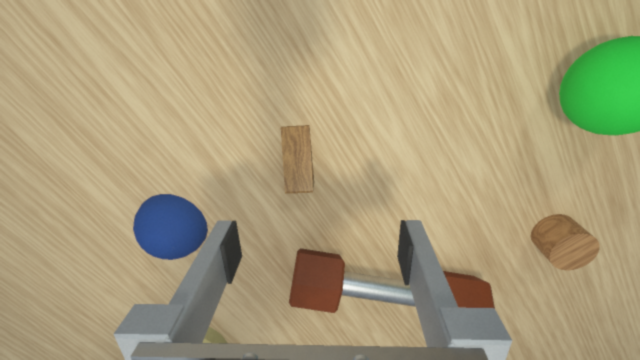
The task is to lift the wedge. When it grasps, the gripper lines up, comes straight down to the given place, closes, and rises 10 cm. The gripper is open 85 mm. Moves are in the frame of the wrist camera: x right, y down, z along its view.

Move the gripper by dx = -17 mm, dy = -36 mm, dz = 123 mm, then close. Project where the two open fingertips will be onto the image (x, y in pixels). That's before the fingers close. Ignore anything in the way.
(254, 174) and (346, 173)

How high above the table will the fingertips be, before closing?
8 mm

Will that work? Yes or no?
Yes

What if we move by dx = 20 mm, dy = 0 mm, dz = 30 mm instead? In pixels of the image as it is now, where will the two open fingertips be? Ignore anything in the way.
(282, 230) and (418, 230)

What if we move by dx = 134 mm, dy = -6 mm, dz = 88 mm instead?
(431, 211) and (539, 210)

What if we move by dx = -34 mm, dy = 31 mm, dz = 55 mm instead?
(211, 268) and (331, 268)

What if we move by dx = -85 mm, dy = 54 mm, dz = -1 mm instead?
(81, 339) and (237, 342)

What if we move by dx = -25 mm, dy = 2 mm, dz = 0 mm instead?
(193, 242) and (351, 242)

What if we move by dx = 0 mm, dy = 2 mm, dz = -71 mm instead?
(183, 286) and (455, 289)

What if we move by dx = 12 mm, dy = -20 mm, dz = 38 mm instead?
(273, 196) and (403, 196)

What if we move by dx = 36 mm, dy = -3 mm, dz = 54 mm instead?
(309, 220) and (431, 220)
